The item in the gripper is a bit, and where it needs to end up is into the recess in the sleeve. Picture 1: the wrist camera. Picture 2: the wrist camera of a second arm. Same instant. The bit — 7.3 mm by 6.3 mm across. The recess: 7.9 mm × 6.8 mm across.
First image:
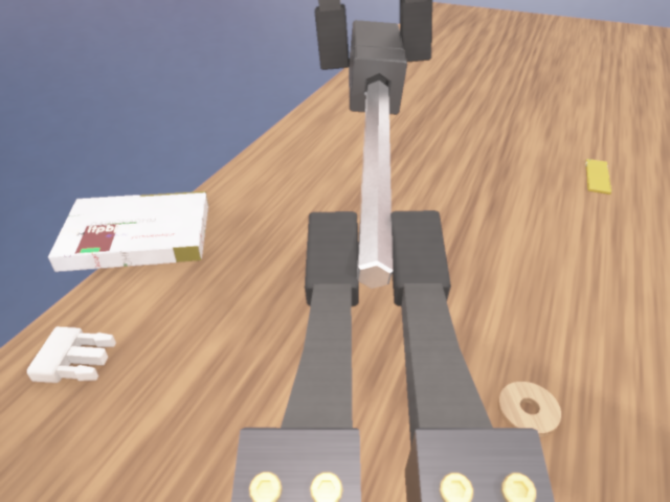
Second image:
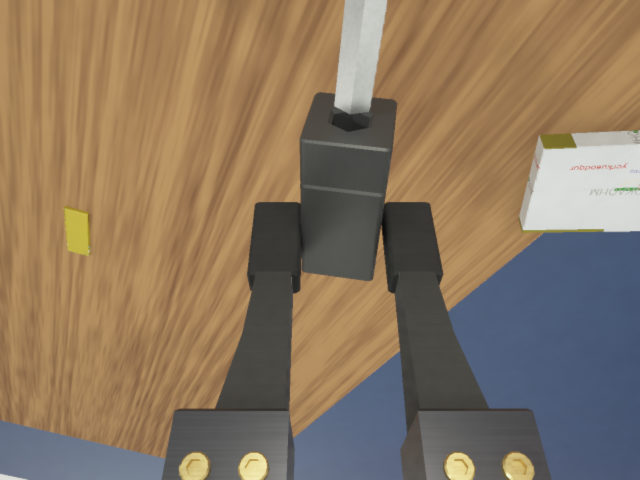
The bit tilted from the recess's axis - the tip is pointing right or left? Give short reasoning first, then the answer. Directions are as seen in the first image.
Tip at (377, 91)
50 mm back along its center line: (375, 179)
If it were straight, that would be at (386, 181)
The difference has a component of 11.0 px left
At about 4.26 px/mm, that's 11.0 / 4.26 = 2.6 mm
Its tail end leans asin(2.6 / 50) = 3° that way, so its tip points right
Final answer: Right
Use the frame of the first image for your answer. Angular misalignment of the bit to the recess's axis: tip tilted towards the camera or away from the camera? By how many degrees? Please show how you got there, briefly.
If it were straight, the bit would be seen about 24° from end-on
It's seen about 24° from end-on
Its tail end leans 24 - 24 = 0°
Final answer: 0°
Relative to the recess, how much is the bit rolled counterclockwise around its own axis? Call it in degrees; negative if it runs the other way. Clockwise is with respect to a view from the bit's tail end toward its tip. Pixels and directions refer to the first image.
-2
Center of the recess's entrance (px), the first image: (377, 87)
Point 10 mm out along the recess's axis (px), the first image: (378, 101)
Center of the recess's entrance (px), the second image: (351, 118)
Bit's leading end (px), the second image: (352, 106)
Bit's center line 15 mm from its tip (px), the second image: (363, 22)
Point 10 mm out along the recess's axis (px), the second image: (354, 66)
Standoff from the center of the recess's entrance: 2.5 mm
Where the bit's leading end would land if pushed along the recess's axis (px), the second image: (351, 118)
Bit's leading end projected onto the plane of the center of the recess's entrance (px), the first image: (376, 87)
